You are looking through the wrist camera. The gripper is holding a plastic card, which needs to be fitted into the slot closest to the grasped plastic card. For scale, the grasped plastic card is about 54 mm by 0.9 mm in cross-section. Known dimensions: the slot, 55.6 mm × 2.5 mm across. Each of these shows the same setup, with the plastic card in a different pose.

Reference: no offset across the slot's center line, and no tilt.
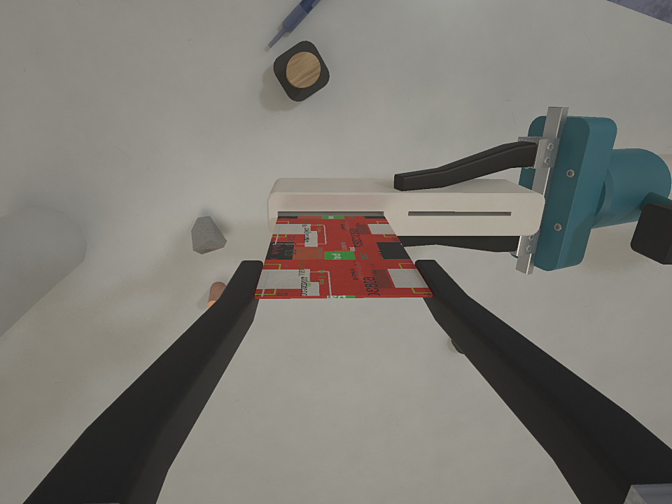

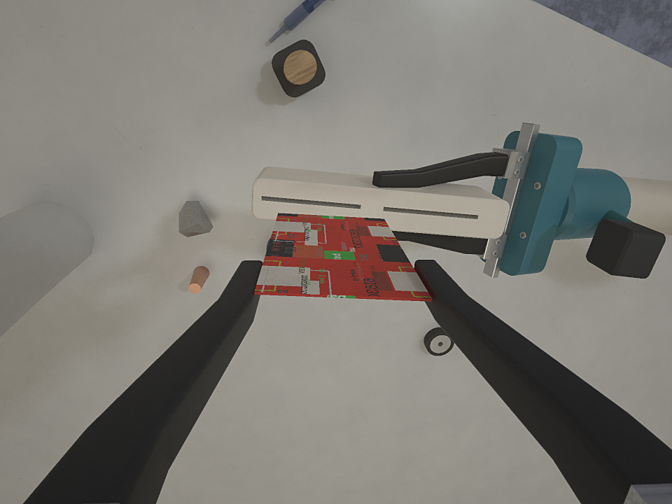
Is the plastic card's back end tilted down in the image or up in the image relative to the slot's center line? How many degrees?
0°
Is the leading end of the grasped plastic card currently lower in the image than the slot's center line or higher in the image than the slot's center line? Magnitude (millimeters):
Lower, 1.9 mm

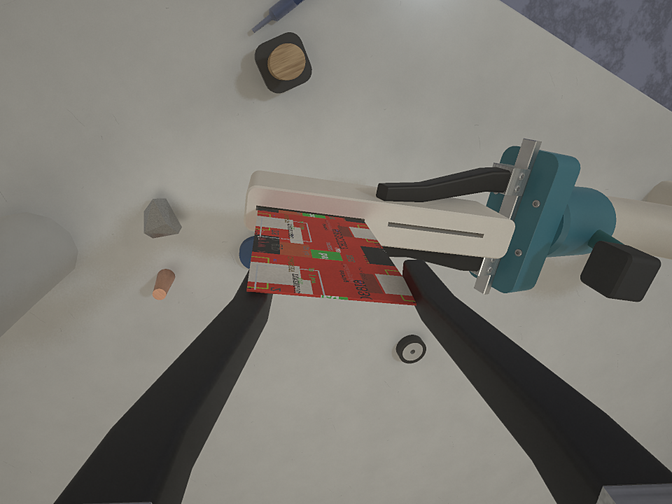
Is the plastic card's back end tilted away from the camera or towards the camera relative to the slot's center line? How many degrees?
0°
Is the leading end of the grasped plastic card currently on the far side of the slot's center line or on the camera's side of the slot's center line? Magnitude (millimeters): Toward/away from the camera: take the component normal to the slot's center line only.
Far side, 0.1 mm

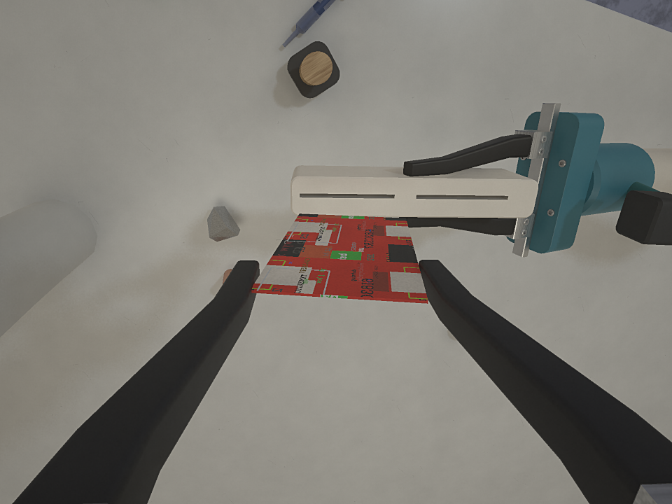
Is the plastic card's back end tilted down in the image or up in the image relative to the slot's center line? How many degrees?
0°
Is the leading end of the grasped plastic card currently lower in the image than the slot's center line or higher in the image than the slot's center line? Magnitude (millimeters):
Lower, 2.8 mm

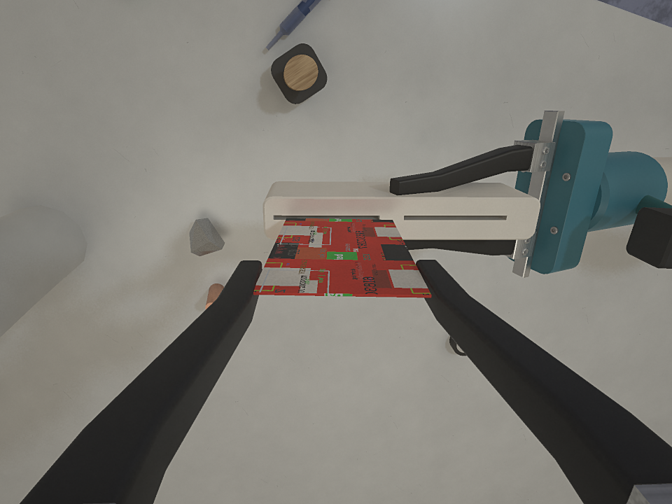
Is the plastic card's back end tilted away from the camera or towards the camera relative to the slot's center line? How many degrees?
Towards, 2°

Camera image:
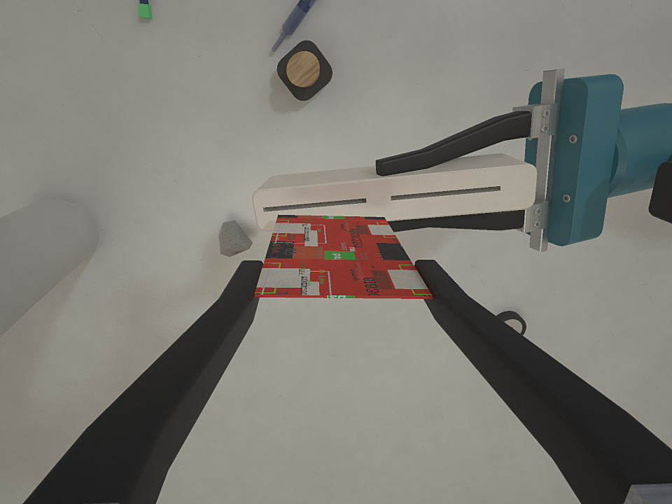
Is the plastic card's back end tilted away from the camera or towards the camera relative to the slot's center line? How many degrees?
Towards, 2°

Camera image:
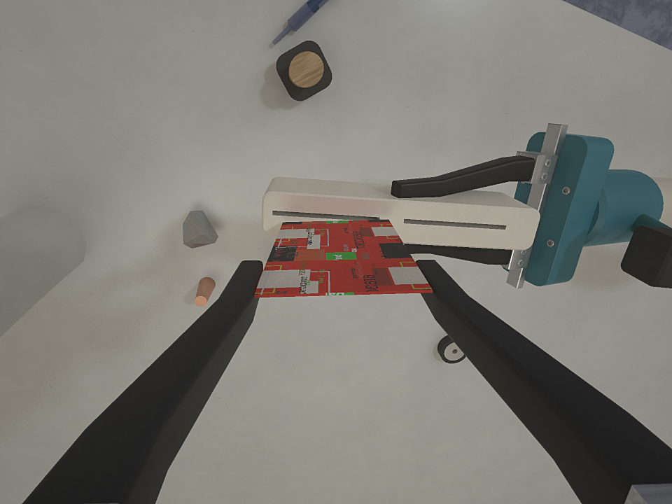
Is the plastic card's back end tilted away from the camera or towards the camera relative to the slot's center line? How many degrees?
Towards, 3°
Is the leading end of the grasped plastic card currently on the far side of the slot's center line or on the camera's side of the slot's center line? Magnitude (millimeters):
Far side, 2.6 mm
